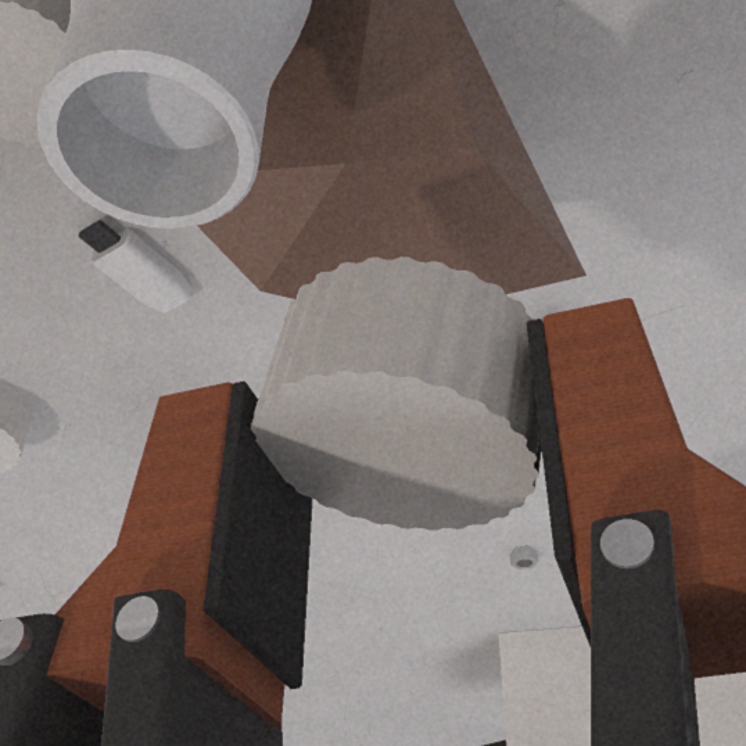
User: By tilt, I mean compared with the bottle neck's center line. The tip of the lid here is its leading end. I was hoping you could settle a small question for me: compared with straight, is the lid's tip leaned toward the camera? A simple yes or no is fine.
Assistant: Yes
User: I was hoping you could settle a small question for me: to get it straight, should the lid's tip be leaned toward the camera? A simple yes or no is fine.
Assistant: No
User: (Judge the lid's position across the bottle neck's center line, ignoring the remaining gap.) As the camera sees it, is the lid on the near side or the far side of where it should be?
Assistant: the far side
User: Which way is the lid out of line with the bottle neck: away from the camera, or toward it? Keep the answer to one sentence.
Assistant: It is out of line away from the camera.
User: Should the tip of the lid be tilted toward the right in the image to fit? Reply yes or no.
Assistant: no
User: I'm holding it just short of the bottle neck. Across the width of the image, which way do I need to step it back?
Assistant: To the left.
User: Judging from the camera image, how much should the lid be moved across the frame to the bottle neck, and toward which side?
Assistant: 34.8 mm toward the left
